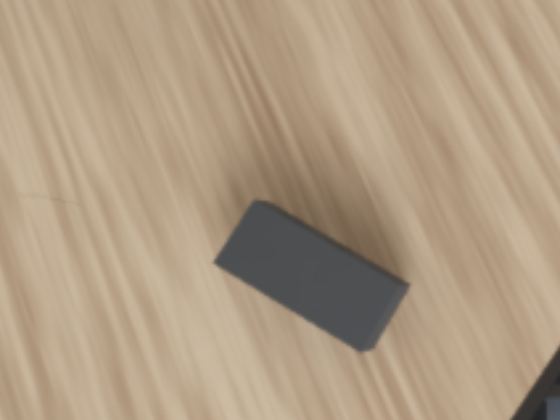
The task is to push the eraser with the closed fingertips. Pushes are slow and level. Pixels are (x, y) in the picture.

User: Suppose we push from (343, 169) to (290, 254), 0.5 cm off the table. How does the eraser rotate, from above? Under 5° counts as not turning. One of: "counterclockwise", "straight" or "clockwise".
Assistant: counterclockwise
